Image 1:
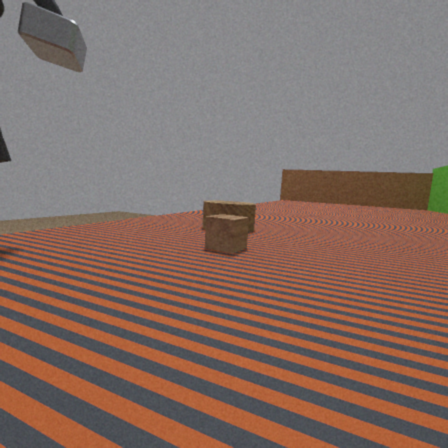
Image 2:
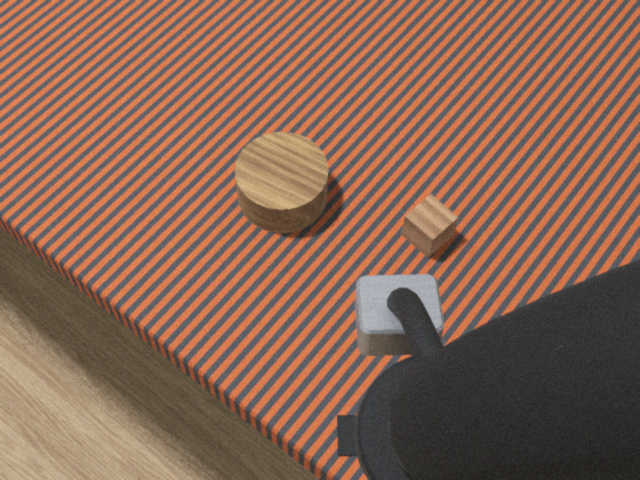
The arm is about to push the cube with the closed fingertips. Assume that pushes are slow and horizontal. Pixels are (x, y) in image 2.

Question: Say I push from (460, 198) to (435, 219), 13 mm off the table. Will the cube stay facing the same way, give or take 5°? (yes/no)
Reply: yes
